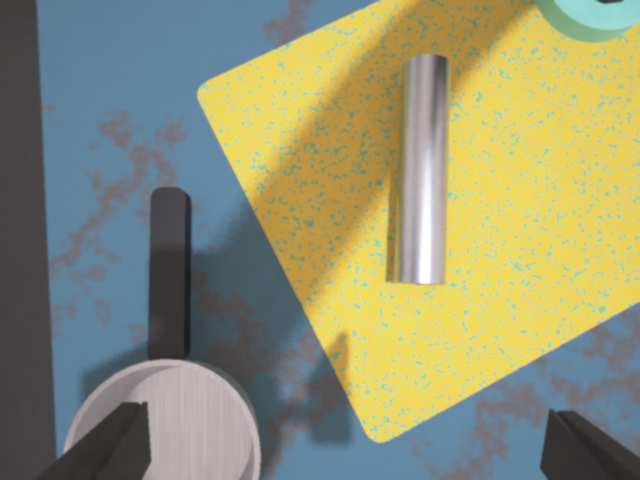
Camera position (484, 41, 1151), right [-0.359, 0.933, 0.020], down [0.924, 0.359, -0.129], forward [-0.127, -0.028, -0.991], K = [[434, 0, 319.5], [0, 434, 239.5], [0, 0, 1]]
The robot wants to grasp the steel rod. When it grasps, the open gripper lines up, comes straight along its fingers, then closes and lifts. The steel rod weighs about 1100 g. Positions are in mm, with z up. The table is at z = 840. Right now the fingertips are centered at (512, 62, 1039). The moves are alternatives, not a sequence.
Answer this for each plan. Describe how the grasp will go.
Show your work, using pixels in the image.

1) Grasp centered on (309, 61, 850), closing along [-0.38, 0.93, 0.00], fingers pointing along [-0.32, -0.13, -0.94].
Open fingertips: (356, 84) and (487, 83)
Their height above the table: 10 mm
Way in: clear.
The fingers overlap it by 29 mm from their tips.
Width at the pads: 35 mm
Once gripped, the pads press on it about 5° from head-on.
Weight: about 1100 g
Center of mass: (422, 171)
That's more twist than the pads can resist.
Answer: It swings in the fingers, since they grip too far from its center of mass.

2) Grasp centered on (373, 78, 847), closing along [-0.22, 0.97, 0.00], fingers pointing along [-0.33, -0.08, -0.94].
Open fingertips: (348, 161) and (480, 180)
Their height above the table: 7 mm
Way in: clear.
The fingers overlap it by 32 mm from their tips.
Width at the pads: 35 mm
Once gripped, the pads press on it head-on.
Weight: about 1100 g
Center of mass: (422, 171)
The pads can hold that.
Answer: It's held firmly, and lifts cleanly.
